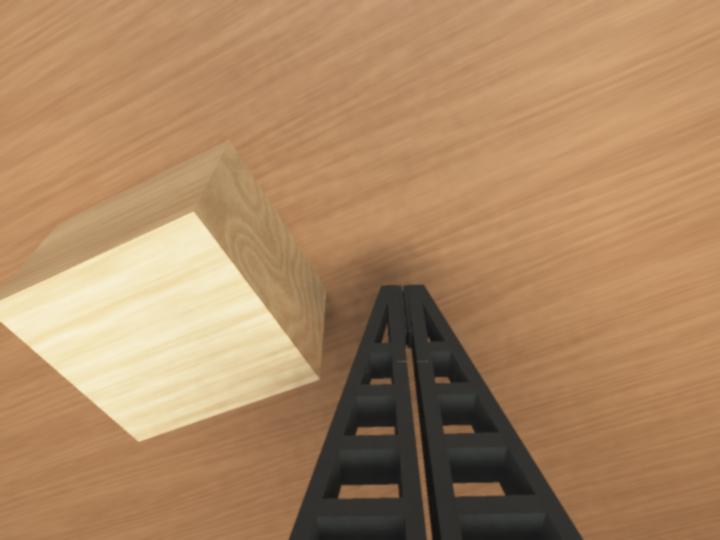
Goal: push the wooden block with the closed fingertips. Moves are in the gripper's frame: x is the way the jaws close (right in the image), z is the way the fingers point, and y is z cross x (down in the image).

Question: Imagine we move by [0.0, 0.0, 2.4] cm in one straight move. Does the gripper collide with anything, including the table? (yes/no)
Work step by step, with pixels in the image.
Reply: Path of the gripper's tip: [402, 293] to [397, 246]
Height above the table: 3.5 cm to 1.1 cm
Nothing is in the way.
Answer: no

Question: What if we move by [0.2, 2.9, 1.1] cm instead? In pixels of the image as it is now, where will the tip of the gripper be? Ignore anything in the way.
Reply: [403, 342]

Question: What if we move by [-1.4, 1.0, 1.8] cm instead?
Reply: [354, 284]

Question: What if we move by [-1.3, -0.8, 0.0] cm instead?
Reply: [353, 272]

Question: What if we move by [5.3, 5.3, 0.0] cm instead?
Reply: [559, 415]

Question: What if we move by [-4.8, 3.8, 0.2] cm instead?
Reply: [250, 386]

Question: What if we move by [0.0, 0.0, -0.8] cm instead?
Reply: [404, 312]

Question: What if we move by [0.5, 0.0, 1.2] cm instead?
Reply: [416, 268]
